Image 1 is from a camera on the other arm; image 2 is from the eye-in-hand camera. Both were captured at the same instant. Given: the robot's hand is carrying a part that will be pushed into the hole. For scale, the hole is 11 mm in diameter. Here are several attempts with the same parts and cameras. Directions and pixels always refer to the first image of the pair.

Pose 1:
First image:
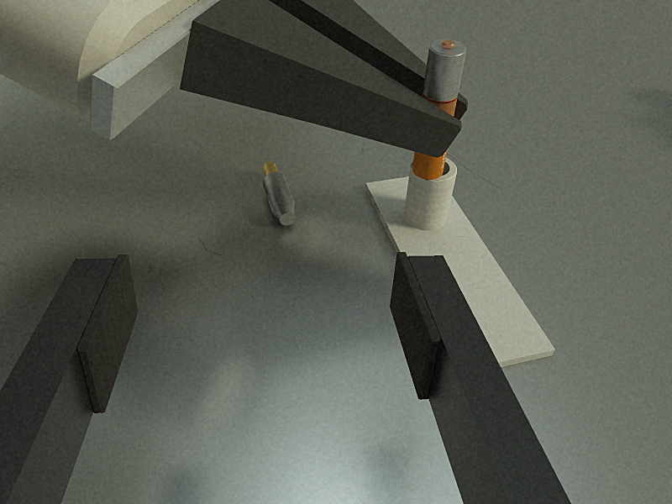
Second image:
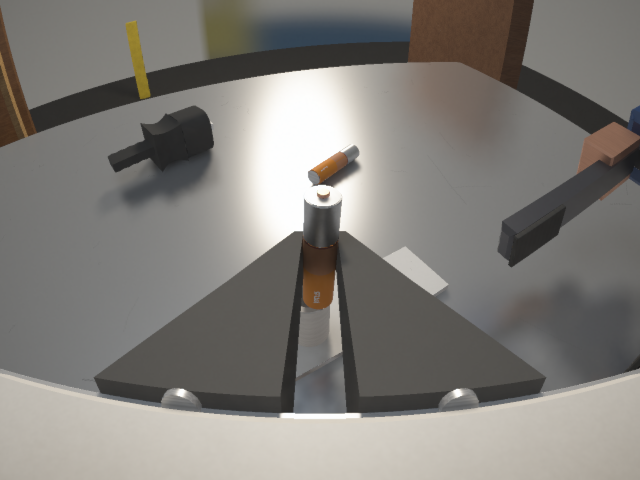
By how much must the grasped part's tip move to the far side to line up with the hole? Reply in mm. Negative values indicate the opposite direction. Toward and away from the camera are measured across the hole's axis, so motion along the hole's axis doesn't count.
3.4

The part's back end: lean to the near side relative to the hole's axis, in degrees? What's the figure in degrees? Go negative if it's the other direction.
2.0

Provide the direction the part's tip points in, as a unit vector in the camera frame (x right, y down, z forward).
[-0.01, 0.69, 0.72]

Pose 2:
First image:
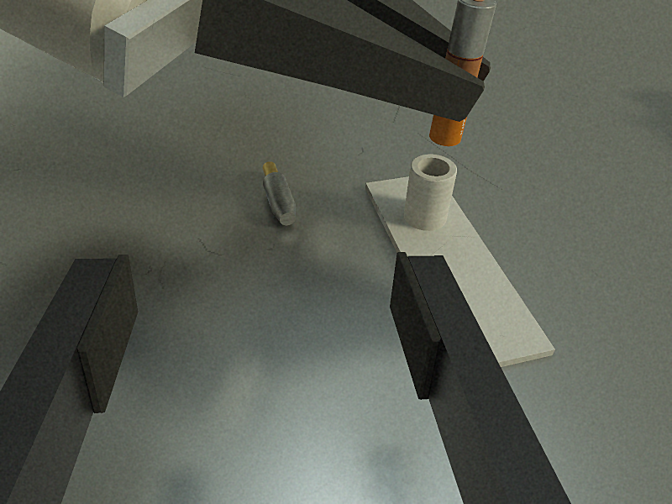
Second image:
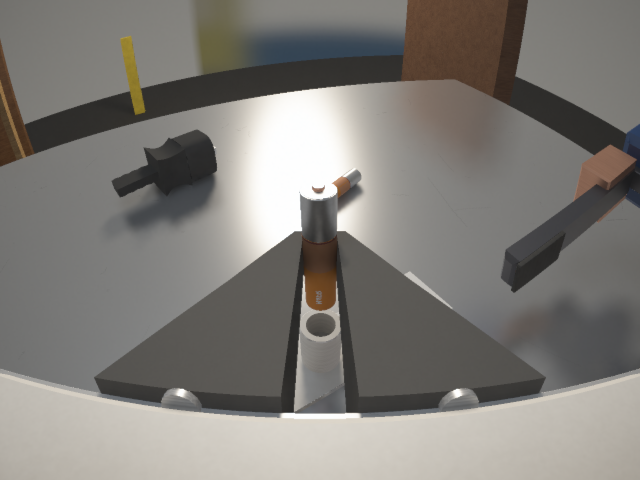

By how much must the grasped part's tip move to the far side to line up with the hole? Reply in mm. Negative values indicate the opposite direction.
0.2

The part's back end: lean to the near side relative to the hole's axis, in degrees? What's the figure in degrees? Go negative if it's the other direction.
-0.7

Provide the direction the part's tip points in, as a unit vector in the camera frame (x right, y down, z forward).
[-0.06, 0.72, 0.70]

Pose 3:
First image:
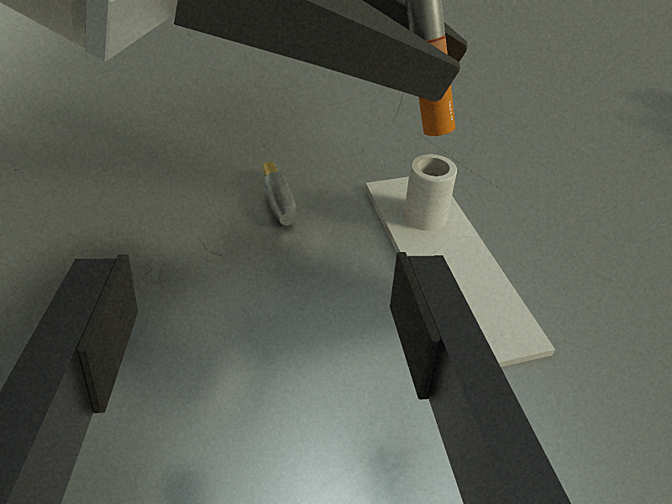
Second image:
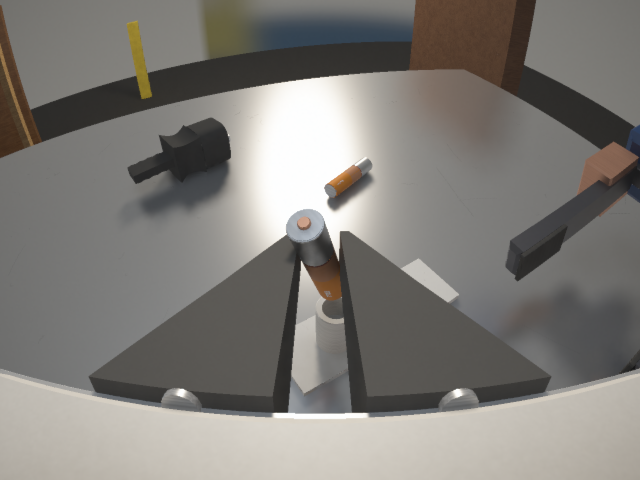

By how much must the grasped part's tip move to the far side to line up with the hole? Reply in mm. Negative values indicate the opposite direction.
-1.7

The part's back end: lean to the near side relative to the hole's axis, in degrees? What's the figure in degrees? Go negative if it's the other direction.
-13.0

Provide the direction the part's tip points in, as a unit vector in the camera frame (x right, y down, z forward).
[0.21, 0.86, 0.46]

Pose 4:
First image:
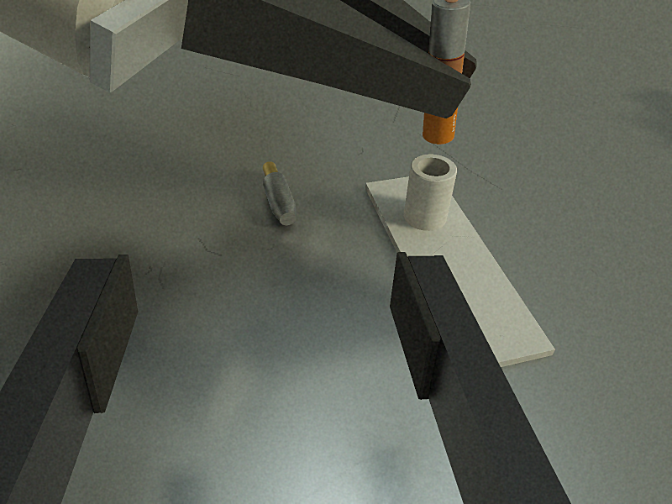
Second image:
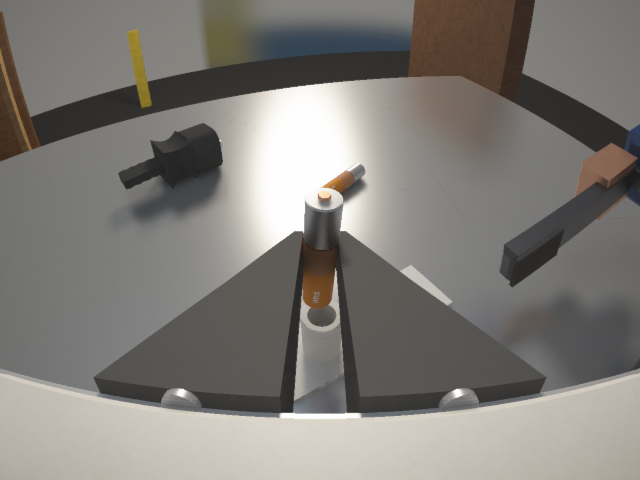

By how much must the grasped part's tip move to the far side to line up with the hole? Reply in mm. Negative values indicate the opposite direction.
-1.7

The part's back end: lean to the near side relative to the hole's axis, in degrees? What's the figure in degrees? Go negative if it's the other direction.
2.5

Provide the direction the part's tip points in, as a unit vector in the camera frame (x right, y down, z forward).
[0.05, 0.69, 0.72]
